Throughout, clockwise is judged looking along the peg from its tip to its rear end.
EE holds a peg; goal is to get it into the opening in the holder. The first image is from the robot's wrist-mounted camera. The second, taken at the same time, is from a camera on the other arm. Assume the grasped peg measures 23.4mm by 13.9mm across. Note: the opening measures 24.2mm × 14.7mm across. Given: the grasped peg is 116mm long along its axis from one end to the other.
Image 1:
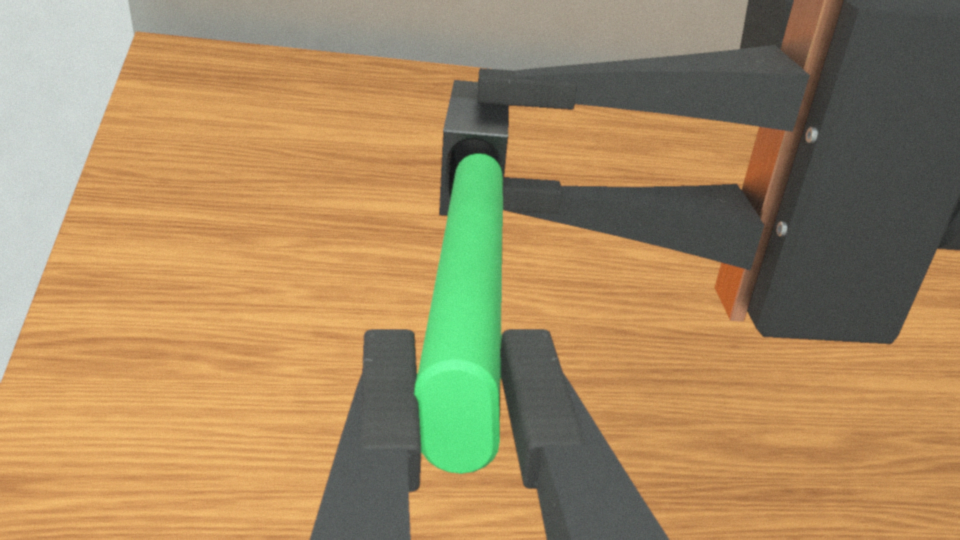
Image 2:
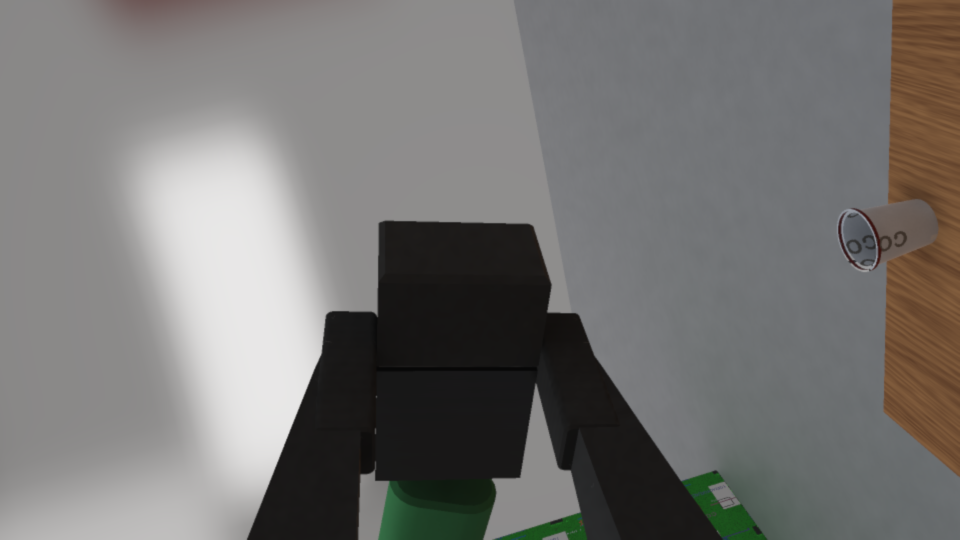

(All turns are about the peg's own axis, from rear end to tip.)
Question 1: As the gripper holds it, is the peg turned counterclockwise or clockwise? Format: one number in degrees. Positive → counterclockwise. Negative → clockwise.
-6
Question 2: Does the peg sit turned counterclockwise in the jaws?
no
